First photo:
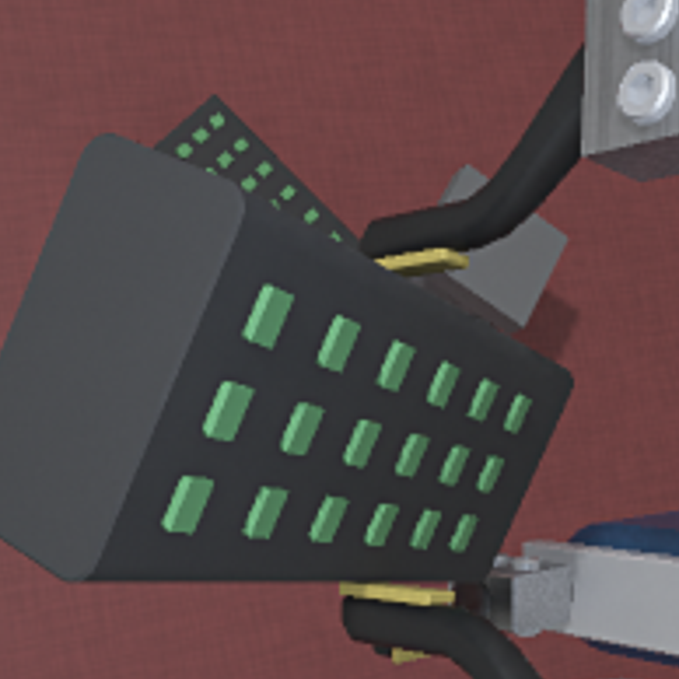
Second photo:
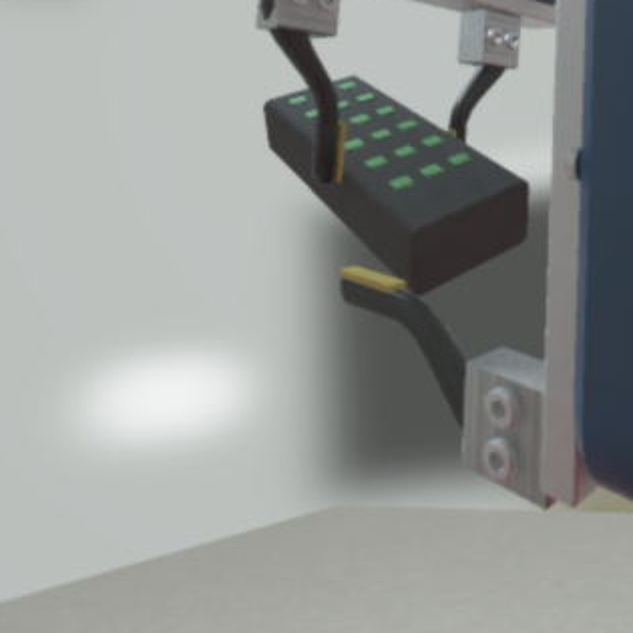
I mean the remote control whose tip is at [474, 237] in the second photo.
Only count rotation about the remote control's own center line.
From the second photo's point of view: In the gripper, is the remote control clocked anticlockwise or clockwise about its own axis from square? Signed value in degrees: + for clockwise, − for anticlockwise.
-22.6
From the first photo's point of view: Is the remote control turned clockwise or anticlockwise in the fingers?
clockwise
